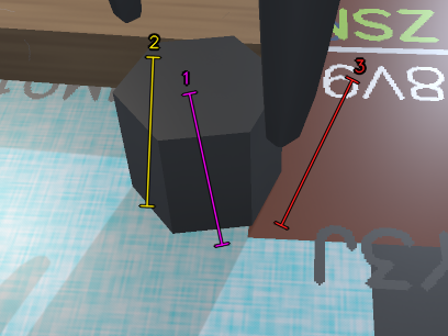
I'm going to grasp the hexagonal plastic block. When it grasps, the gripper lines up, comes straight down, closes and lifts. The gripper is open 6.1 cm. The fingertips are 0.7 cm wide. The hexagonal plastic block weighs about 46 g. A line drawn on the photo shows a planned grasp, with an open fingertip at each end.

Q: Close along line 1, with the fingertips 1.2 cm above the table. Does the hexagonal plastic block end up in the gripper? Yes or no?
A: Yes
